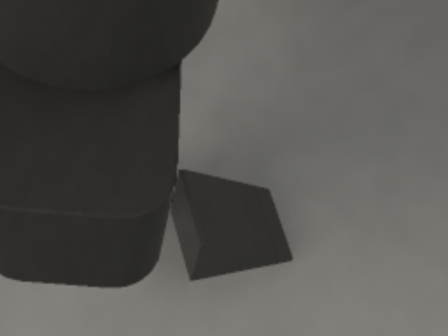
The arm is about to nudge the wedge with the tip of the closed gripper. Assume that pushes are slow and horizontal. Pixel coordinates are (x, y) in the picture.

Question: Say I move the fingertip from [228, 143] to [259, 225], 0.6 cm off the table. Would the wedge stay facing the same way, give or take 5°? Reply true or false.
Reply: false

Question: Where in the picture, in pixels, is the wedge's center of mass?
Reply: [220, 225]
